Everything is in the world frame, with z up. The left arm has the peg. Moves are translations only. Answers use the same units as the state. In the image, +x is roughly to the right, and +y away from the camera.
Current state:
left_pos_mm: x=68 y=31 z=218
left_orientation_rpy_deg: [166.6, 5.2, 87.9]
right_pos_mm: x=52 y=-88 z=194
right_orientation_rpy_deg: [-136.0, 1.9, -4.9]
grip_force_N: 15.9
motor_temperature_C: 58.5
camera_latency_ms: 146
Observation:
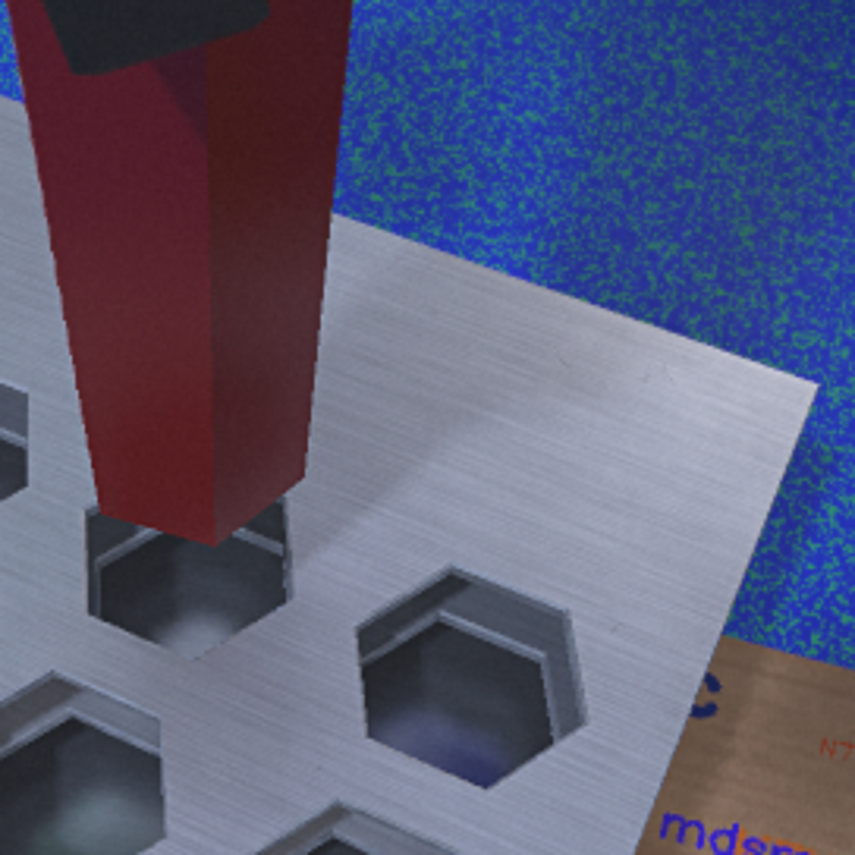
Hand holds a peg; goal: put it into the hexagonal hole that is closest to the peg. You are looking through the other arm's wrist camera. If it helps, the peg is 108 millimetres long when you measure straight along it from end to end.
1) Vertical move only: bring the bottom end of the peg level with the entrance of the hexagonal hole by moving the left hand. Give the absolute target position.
x=68 y=31 z=189
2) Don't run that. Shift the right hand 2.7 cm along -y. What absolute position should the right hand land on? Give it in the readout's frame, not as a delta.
x=52 y=-115 z=194
